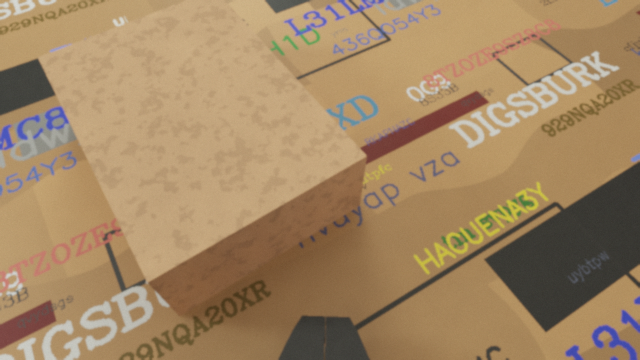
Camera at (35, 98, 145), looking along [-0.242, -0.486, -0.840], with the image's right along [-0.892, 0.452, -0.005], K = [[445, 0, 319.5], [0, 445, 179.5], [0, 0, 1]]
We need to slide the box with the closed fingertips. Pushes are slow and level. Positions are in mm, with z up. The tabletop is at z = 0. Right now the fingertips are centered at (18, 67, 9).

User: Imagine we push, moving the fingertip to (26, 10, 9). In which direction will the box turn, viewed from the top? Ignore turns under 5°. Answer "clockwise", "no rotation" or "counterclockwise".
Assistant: no rotation
